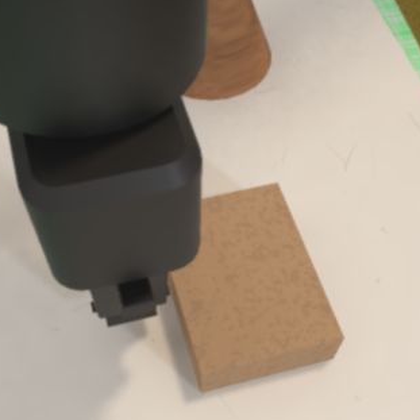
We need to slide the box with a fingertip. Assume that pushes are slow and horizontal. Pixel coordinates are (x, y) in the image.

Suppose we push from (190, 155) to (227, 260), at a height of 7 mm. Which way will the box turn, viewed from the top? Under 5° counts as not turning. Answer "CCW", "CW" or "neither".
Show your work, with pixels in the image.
In the image, it goes mostly down.
The center of mass is at (241, 283). Projected to the push's height, it's at (240, 288).
The push's line passes through the center of mass.
Pushing down, through the center of mass, slides it with almost no turn.
Answer: neither
